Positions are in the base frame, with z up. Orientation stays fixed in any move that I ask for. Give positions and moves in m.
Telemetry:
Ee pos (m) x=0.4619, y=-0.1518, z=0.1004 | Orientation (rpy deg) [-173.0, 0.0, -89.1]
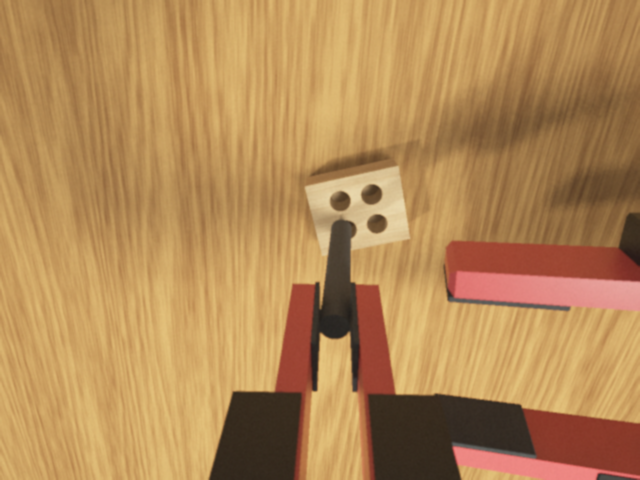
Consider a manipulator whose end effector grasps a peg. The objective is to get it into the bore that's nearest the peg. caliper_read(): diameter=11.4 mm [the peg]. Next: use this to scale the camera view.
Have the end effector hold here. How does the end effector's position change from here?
x=0.0000, y=0.0000, z=0.0000
